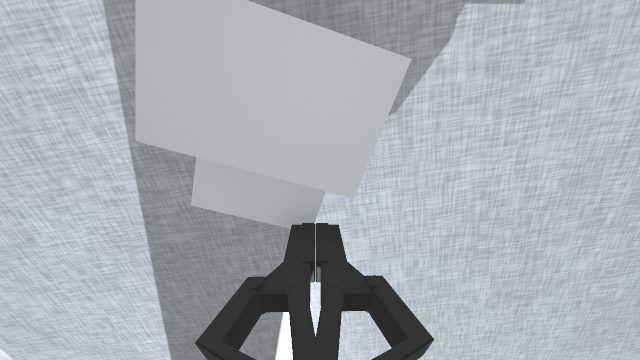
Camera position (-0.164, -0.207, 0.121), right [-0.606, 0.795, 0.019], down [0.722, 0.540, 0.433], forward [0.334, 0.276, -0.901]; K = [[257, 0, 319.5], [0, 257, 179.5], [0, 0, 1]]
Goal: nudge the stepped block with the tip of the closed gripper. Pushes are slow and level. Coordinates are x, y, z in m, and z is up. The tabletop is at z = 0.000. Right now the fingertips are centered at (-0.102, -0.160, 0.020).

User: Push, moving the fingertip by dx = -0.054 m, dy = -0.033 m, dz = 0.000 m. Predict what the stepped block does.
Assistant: It slides, and turns counterclockwise by about 30° (seen from above).

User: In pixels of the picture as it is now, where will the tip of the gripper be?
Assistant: (331, 99)

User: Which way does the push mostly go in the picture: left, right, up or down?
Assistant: up
